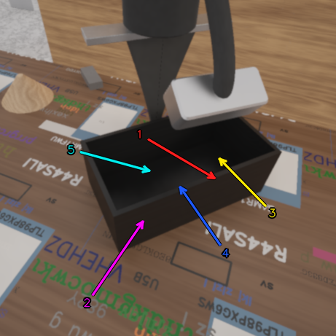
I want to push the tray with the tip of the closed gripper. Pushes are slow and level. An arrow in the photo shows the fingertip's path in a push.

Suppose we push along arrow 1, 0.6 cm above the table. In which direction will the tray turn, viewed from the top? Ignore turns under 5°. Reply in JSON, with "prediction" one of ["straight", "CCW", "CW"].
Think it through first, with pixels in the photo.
The push goes from [148, 139] to [214, 178].
In the photo, it goes mostly right.
The center of mass is at [176, 172]. Projected to the push's height, it's at [174, 183].
The push's line passes above the center of mass.
Pushing right, above the center of mass, turns it clockwise.
Answer: {"prediction": "CW"}
